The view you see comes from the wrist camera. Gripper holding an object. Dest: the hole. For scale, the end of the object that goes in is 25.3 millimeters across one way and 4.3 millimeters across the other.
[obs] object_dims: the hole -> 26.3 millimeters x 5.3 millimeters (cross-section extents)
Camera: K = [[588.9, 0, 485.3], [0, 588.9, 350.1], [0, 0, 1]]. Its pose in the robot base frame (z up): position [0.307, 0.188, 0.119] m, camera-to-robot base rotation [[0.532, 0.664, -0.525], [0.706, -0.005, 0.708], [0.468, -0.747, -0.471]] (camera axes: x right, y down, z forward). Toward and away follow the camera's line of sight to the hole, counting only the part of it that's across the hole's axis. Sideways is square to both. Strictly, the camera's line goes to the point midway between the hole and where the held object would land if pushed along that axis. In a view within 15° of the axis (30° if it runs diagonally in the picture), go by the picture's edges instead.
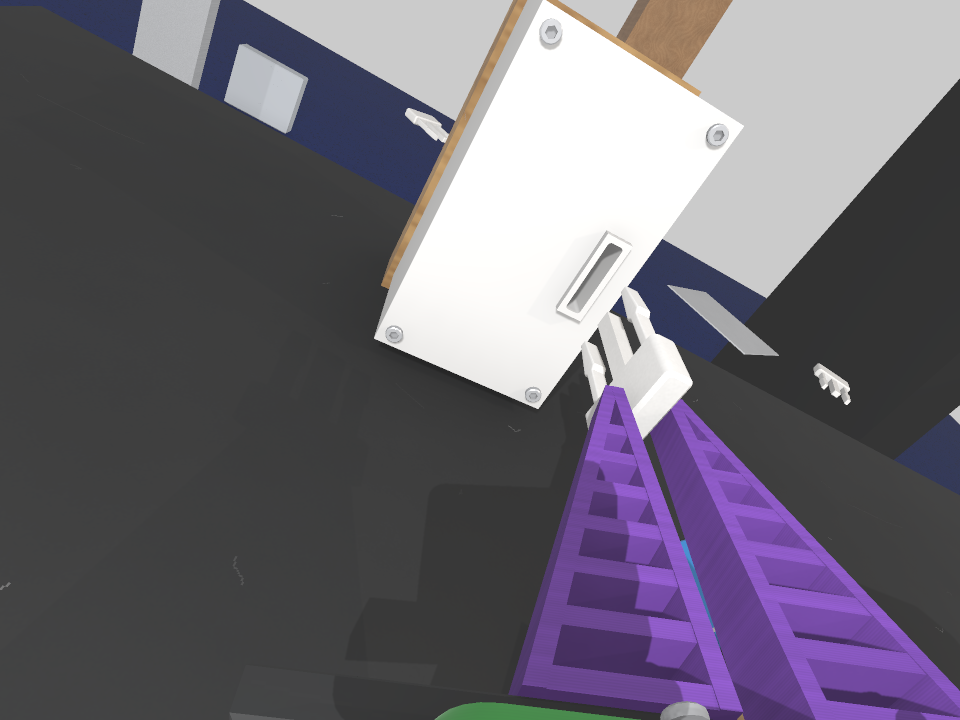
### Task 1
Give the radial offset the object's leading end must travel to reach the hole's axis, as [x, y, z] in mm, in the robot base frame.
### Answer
[0.0, 0.0, 0.0]

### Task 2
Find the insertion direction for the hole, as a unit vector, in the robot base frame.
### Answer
[-0.80, 0.60, 0.00]

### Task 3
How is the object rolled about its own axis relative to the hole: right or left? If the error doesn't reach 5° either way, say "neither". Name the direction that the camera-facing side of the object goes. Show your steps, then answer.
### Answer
Across its tip, its midline runs from (586, 349) to (632, 289)
Matched to the hole, that would run from (586, 349) to (632, 289)
So it's rolled about 0°
Final answer: neither

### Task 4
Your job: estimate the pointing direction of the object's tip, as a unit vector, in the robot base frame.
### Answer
[-0.80, 0.60, 0.03]

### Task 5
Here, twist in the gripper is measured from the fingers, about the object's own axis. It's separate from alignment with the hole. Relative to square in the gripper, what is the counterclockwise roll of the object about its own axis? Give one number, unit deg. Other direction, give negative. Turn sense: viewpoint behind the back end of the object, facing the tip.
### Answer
-15

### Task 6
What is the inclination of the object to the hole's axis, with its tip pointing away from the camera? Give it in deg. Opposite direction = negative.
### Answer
-1

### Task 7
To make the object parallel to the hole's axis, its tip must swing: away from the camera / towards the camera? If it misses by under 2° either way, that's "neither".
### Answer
neither

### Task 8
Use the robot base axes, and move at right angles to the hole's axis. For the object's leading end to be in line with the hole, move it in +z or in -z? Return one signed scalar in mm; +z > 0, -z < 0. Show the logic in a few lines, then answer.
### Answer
Move right ≈ 0.0 mm, along [0.38, 0.50, 0.78]
Move away from the camera ≈ 0.0 mm, along [0.47, 0.62, -0.63]
z: 0.0 × 0.78 + 0.0 × -0.63 = 0.0 mm
Final answer: 0.0

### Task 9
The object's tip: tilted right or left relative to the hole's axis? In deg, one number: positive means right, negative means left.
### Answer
1
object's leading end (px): (608, 320)
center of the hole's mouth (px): (593, 279)
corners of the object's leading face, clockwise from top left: (625, 285), (638, 292), (592, 352), (580, 346)
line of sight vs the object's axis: 32°
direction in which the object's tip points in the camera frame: [0.01, -0.55, 0.83]
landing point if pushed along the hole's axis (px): (593, 279)
